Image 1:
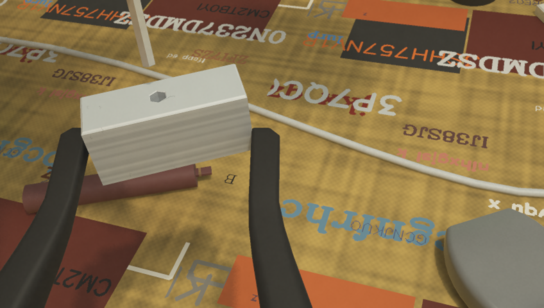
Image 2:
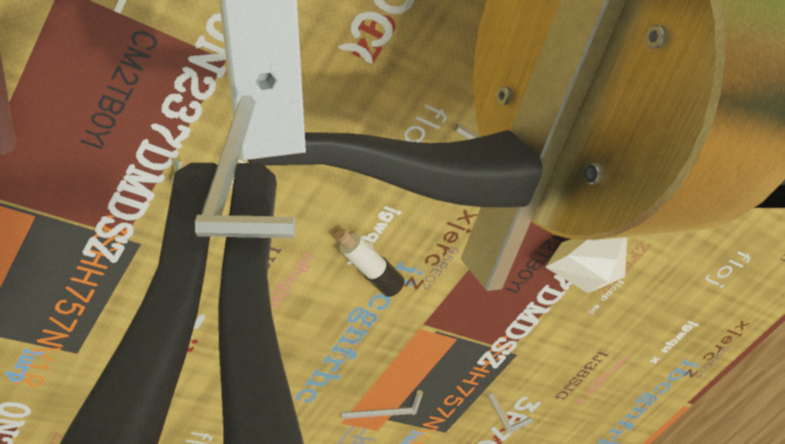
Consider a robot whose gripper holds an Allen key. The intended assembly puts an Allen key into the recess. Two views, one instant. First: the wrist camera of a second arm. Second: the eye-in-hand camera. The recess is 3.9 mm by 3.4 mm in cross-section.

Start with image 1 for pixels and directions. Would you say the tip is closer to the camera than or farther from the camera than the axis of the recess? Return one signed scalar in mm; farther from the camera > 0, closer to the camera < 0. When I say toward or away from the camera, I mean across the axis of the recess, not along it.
3.9
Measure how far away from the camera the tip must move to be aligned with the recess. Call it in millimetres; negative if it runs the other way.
-3.9
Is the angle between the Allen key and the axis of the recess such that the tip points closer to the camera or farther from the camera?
Closer
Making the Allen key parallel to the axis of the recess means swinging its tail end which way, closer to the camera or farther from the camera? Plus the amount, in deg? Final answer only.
Closer, 15 degrees
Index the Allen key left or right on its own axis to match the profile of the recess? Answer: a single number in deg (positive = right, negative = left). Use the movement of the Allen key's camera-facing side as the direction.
-1
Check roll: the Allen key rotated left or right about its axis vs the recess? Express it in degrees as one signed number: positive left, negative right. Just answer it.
-1
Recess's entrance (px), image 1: (157, 96)
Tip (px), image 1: (149, 64)
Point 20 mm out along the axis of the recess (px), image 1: (134, 15)
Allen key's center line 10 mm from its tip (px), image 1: (138, 18)
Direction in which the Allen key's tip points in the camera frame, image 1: [0.12, 0.86, 0.50]
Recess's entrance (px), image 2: (265, 82)
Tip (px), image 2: (247, 101)
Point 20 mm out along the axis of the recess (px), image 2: (281, 143)
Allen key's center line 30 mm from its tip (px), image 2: (214, 205)
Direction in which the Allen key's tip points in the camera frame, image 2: [0.02, -0.62, 0.78]
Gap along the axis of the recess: 5.6 mm
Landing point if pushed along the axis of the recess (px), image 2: (243, 85)
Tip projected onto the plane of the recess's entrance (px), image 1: (155, 85)
